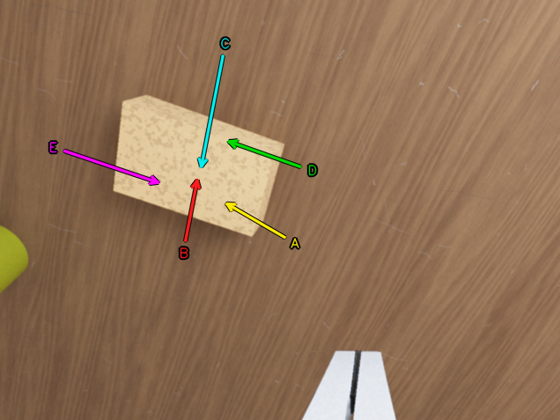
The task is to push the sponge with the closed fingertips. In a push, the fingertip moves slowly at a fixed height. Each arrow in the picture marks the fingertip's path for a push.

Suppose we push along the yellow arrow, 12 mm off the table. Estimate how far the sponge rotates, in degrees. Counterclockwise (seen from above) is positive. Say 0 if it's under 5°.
-12
